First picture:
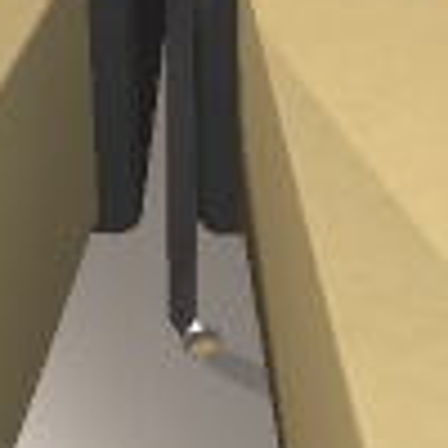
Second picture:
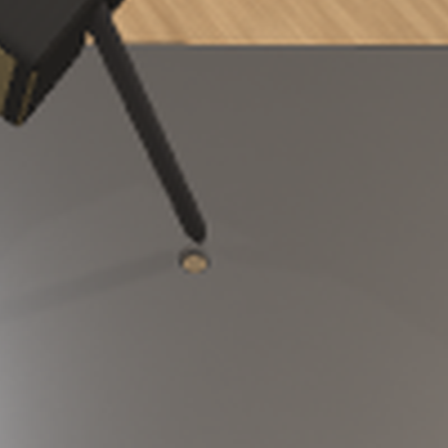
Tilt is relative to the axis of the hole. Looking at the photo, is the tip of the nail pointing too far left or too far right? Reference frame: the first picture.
It's pointing too far left.

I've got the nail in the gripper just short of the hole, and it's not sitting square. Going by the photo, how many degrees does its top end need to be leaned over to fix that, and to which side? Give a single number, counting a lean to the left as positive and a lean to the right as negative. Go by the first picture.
8°

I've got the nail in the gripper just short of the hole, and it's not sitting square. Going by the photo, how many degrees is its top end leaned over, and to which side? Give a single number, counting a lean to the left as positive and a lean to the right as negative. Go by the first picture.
-8°

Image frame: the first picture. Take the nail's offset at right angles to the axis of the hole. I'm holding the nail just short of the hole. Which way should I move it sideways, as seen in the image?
Right.

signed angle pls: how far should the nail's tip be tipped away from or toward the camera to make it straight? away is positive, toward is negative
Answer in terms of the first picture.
-9°
